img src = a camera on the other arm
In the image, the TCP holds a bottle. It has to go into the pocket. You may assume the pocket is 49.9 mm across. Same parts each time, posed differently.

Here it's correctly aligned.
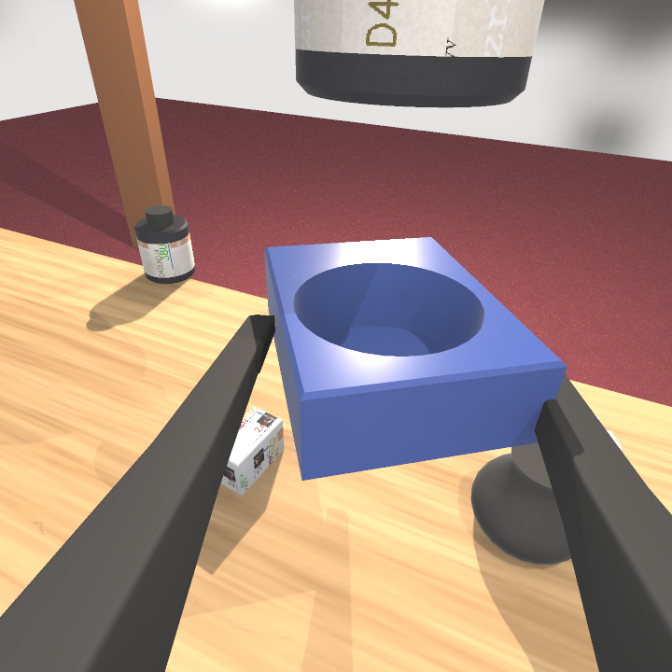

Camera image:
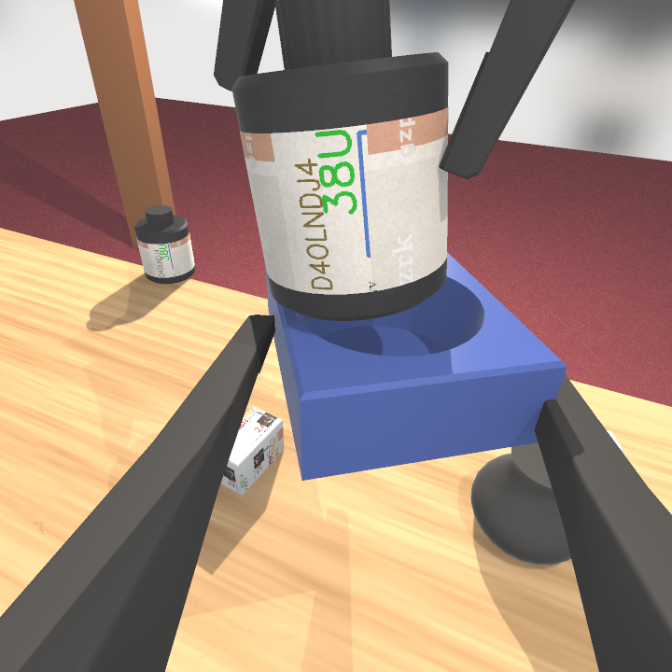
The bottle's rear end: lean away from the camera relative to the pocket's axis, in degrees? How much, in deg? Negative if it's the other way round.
+3
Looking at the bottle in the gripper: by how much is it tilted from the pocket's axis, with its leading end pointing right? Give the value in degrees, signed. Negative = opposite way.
+8
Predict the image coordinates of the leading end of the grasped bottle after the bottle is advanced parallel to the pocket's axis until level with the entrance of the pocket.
(357, 296)
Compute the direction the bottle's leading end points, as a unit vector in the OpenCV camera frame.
[0.11, 0.87, 0.49]

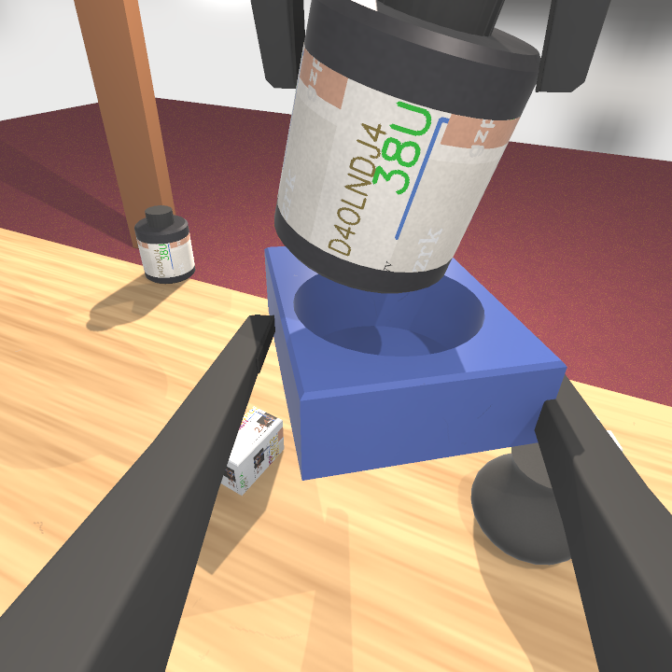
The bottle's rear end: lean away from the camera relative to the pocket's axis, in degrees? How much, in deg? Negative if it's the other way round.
-8
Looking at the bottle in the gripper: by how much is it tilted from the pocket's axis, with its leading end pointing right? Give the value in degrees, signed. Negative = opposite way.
-13
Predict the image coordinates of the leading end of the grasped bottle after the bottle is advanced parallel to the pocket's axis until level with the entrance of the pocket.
(358, 290)
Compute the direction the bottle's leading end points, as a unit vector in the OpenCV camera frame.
[-0.24, 0.72, 0.65]

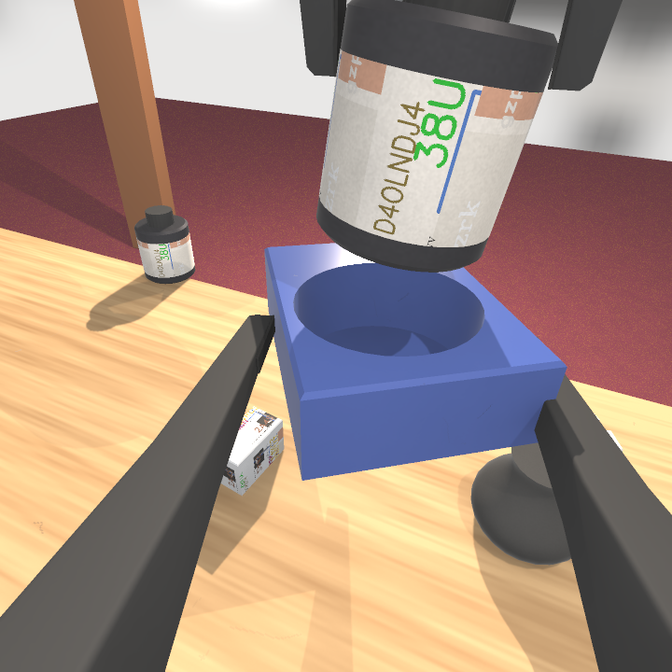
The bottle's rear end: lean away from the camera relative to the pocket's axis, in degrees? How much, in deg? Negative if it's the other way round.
-1
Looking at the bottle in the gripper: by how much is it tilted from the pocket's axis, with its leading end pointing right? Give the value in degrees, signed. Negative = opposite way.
-8
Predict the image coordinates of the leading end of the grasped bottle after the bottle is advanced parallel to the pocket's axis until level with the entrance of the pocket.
(393, 279)
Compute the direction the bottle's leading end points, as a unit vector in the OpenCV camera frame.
[-0.16, 0.81, 0.57]

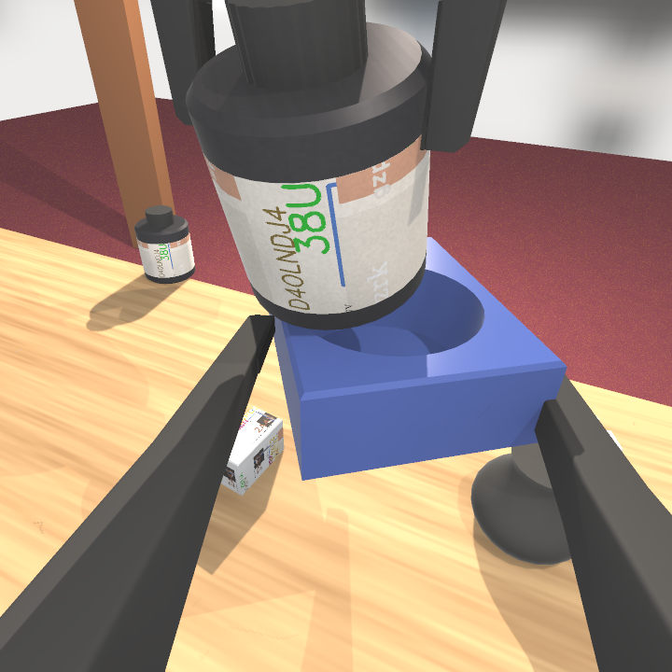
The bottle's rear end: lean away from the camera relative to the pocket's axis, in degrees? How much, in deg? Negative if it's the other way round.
-18
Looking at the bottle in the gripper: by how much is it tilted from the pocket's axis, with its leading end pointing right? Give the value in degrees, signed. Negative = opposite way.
+7
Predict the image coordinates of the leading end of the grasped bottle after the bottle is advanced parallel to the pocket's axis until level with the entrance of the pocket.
(337, 292)
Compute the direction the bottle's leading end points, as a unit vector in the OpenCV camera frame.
[0.12, 0.64, 0.76]

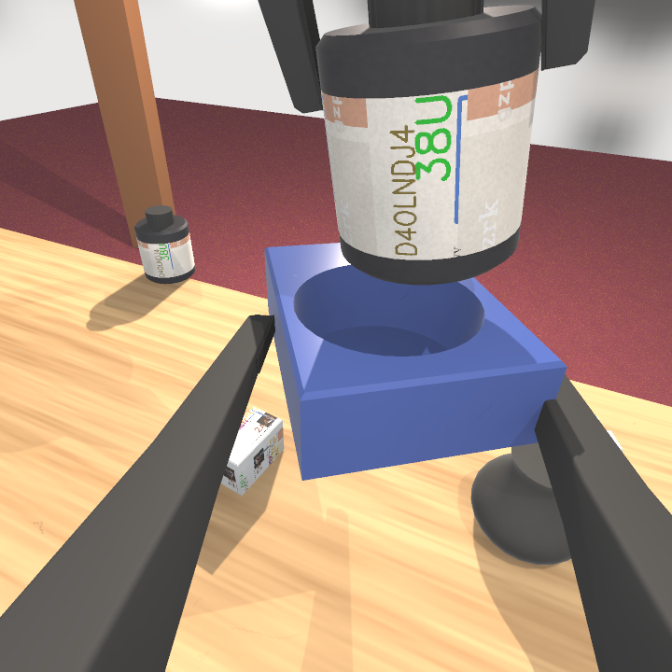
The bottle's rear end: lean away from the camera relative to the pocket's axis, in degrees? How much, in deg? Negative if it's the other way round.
-4
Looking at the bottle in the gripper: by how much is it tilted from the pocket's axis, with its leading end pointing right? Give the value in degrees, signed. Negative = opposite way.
+7
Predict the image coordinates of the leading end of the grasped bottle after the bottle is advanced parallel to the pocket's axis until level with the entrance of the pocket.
(421, 285)
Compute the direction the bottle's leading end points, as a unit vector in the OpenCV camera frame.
[0.12, 0.80, 0.58]

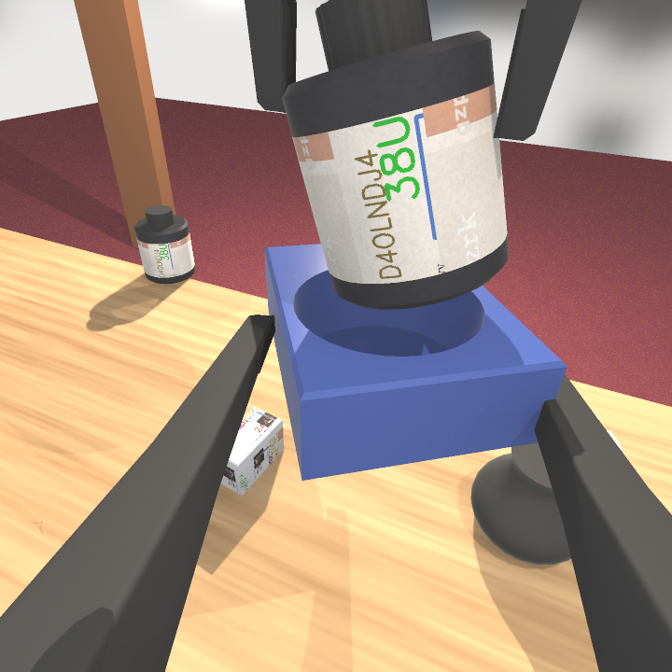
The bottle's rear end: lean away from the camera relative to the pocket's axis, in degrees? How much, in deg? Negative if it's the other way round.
+3
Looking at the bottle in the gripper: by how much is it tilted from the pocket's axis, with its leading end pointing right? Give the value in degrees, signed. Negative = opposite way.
+16
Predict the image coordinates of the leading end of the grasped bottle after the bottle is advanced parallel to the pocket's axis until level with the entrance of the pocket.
(415, 293)
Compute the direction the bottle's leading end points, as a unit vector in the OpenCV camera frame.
[0.24, 0.86, 0.45]
